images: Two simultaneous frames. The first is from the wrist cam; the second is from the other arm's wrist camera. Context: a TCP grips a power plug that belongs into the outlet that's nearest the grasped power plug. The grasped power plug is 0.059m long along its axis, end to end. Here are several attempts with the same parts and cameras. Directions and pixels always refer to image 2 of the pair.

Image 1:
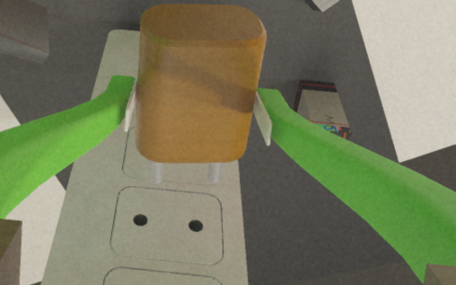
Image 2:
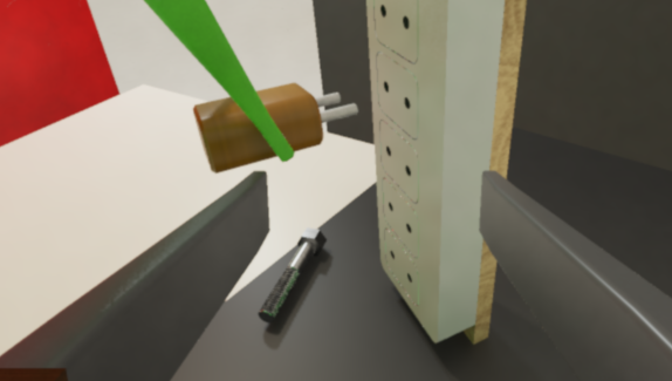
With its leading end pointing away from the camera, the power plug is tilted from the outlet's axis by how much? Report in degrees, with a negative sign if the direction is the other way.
0.0
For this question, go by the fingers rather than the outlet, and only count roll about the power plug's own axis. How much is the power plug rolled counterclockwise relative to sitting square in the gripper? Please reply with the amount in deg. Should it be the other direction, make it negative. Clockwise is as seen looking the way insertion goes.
8.3
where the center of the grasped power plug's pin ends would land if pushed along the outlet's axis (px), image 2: (392, 91)

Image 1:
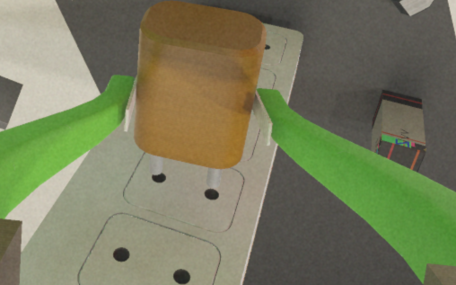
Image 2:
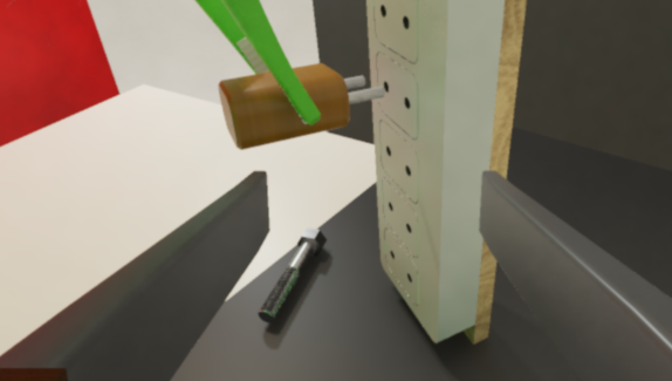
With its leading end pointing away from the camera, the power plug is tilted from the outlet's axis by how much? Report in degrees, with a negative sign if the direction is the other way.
0.0
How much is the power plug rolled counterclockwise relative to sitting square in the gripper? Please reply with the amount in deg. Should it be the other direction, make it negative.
-8.9
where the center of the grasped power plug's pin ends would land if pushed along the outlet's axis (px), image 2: (395, 80)

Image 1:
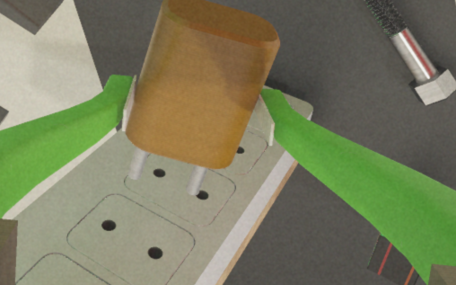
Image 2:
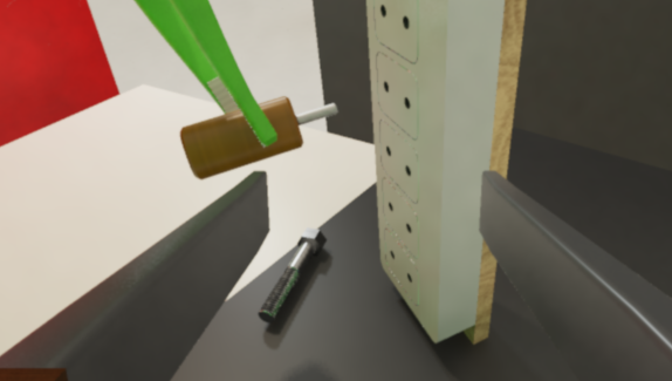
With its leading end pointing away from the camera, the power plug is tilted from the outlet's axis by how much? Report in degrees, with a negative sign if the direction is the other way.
-9.5
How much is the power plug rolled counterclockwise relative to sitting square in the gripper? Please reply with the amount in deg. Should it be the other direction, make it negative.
0.5
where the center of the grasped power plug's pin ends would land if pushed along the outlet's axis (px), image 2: (388, 95)
